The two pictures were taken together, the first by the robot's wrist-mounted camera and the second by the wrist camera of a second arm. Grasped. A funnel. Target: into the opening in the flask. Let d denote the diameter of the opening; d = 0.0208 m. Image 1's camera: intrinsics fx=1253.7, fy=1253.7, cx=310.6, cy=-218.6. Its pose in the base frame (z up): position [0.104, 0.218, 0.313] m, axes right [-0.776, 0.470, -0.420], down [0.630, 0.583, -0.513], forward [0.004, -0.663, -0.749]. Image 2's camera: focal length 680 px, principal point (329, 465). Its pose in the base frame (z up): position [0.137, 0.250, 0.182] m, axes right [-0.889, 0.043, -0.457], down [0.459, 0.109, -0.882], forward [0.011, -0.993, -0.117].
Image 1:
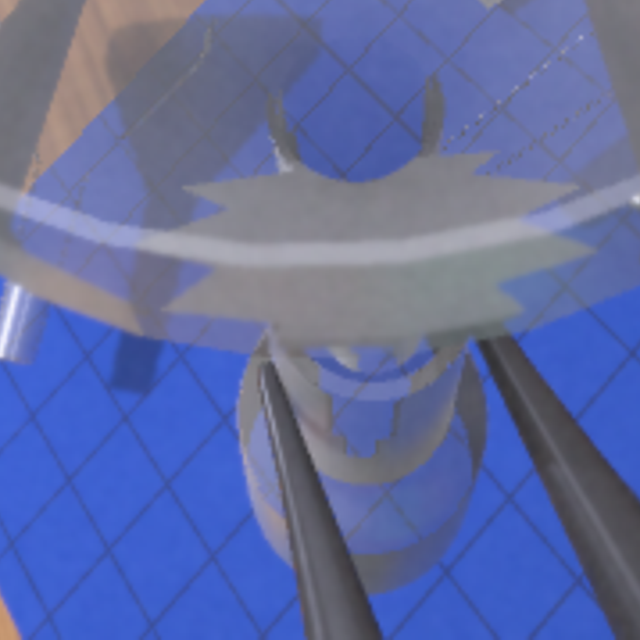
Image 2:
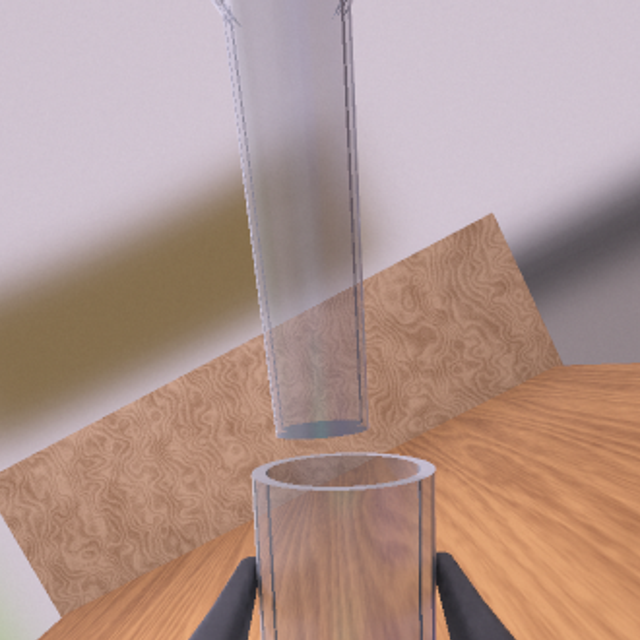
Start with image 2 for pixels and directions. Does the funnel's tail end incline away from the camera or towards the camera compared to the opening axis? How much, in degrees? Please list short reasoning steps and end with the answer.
If it were straight, the funnel would be seen about 82° from end-on
It's seen about 83° from end-on
Its tail end leans 83 - 82 = 1° away from the camera, so its tip points towards the camera
Final answer: 1 degree away
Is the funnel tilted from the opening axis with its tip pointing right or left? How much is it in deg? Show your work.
Tip at (322, 431)
30 mm back along its center line: (301, 180)
If it were straight, that would be at (313, 178)
The difference has a component of 12.7 px left
At about 8.5 px/mm, that's 12.7 / 8.5 = 1.5 mm
Its tail end leans asin(1.5 / 30) = 3° that way, so its tip points right
Final answer: 3 degrees right
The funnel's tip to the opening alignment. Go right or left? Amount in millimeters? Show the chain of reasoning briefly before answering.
Tip at (322, 431), opening at (343, 469)
Gap along the axis ≈ 5.9 mm
Pushed straight in, it lands at (324, 477)
Its miss has a component of 19.1 px left
Scale that way ≈ 7.63 px/mm
Offset = 19.1 / 7.63 = 2.5 mm
Final answer: 2.5 mm right
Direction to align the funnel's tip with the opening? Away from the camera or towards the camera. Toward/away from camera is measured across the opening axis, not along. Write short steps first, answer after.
Image 2: tip at (322, 431), opening at (343, 469)
Image 1: tip at (371, 317), opening at (370, 288)
Let g be the gap along the axis, d the offset away from image 2's camera, and s the offset to the right in image 2
s ≈ -2.5 mm
In image 2 it looks 4.8 mm out along the axis: 0.98 g + 0.2 d = 4.8
In image 1 it looks -3.0 mm out along the axis: 0.36 g + 0.8 d + 0.48 s = -3.0
Solving: g = 5.9 mm, d = -4.9 mm
Final answer: away
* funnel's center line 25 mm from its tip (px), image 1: (364, 224)
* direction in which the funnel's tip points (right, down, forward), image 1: [0.06, 0.67, 0.74]
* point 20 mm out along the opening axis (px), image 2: (338, 317)
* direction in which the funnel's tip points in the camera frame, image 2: [0.08, 0.98, 0.18]
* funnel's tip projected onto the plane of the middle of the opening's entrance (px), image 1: (370, 336)
